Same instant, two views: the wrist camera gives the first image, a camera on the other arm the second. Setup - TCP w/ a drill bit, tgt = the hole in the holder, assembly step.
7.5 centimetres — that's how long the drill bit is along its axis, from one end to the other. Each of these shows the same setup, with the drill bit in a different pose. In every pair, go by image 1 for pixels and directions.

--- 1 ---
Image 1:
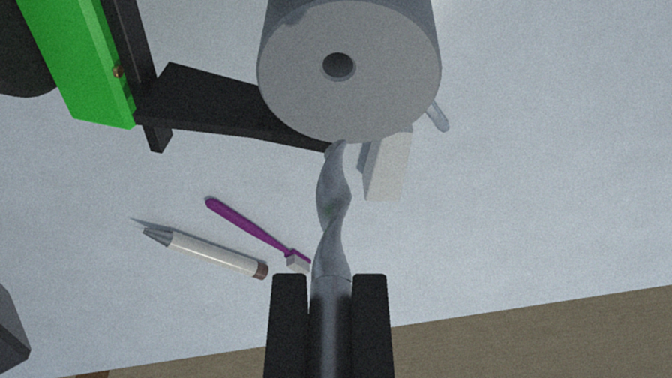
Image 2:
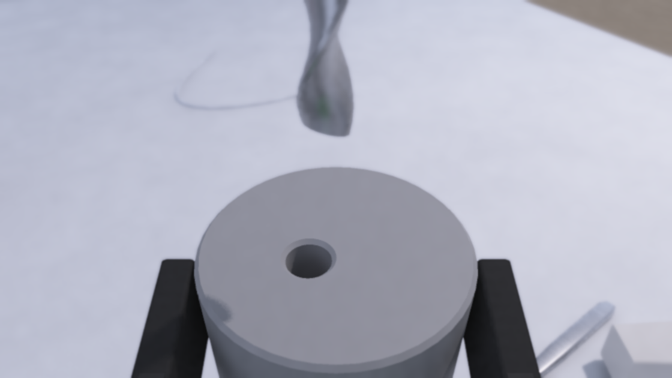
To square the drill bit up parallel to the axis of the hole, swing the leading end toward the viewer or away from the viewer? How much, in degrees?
0 degrees
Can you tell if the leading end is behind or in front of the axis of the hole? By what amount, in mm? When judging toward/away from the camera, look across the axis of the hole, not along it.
3.9 mm behind
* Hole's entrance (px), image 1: (337, 67)
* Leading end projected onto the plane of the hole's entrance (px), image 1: (337, 77)
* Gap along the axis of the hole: 31.1 mm

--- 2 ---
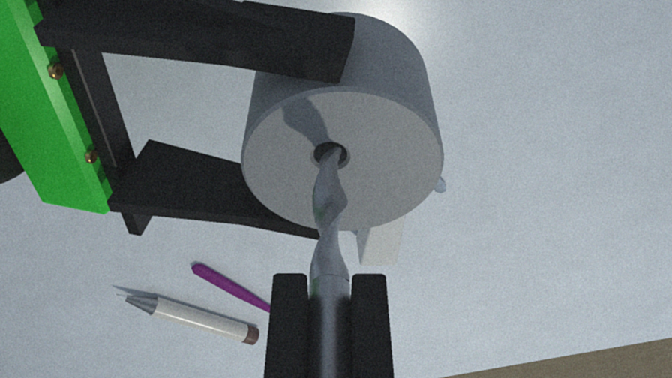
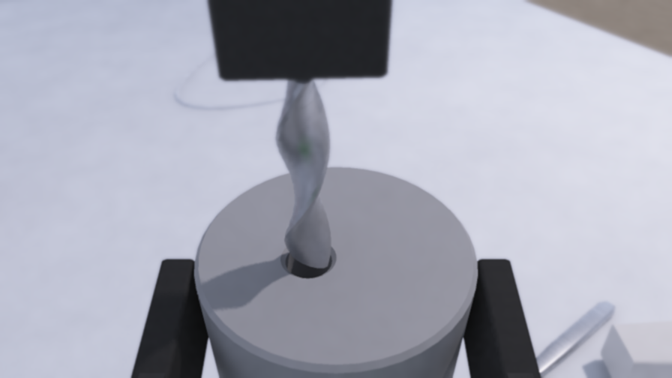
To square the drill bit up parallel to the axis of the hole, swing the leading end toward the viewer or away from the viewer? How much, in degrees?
0 degrees
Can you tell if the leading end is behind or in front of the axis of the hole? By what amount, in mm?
0.0 mm
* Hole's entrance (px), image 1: (330, 156)
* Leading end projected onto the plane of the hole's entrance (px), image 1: (330, 156)
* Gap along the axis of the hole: 0.2 mm

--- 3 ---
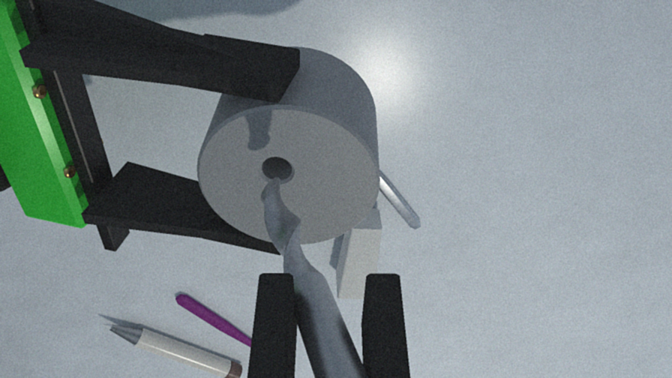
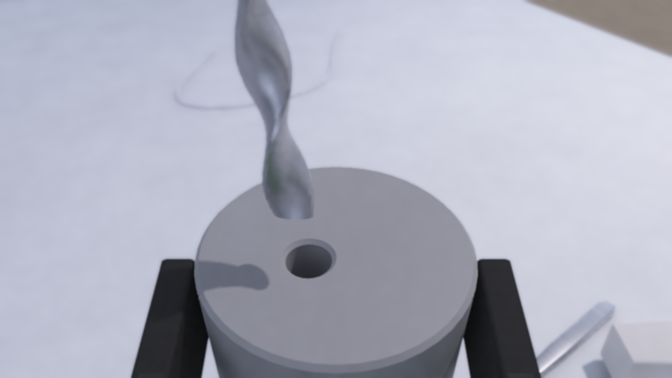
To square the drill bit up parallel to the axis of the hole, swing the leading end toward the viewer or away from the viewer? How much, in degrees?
12 degrees toward
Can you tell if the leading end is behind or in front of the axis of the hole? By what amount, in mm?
2.4 mm in front
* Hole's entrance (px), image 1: (276, 170)
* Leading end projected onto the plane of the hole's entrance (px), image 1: (275, 164)
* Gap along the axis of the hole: 12.0 mm
